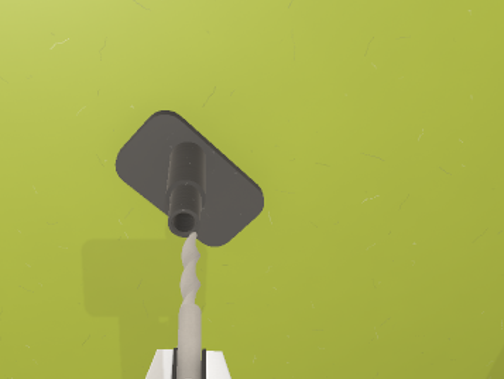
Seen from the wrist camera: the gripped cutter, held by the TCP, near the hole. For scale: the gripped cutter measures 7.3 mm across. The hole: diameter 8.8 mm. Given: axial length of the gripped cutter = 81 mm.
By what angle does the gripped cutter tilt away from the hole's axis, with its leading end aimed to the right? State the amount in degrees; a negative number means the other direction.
-1

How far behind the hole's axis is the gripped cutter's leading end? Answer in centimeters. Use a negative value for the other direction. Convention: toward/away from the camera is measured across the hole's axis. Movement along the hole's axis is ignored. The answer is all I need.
0.43

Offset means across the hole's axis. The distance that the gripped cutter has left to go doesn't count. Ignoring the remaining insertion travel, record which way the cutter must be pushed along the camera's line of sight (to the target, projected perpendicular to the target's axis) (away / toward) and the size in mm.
Toward, 4.3 mm

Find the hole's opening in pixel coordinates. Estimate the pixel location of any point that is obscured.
x=184, y=223

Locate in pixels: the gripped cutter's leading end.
x=191, y=239

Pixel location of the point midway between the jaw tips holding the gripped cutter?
x=189, y=364

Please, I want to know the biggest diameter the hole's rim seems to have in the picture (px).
22 px

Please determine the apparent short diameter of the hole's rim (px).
19 px

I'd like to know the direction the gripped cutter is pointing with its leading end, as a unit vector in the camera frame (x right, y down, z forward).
[-0.05, -0.61, 0.79]

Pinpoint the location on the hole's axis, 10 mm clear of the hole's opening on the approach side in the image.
x=183, y=236

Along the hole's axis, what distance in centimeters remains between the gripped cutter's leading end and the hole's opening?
0.45 cm

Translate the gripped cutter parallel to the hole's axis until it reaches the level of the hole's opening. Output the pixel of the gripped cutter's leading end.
x=191, y=233
